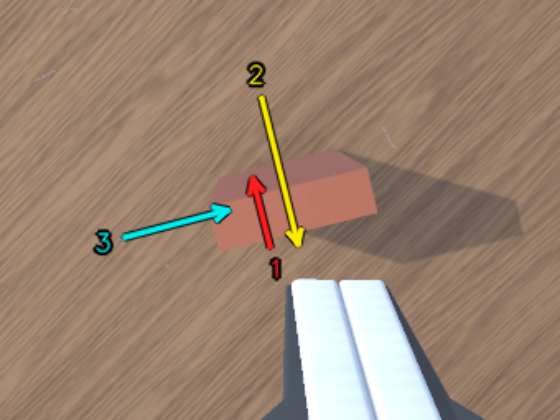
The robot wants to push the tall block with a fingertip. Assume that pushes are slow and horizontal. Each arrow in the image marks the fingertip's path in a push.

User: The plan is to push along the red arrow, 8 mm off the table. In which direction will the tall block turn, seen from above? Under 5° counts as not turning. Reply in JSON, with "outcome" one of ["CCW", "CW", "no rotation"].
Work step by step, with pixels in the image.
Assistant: The push goes from (270, 247) to (252, 179).
In the image, it goes mostly up.
The center of mass is at (285, 192). Projected to the push's height, it's at (281, 182).
The push's line passes left of the center of mass.
Pushing up, left of the center of mass, turns it clockwise.
Answer: {"outcome": "CW"}
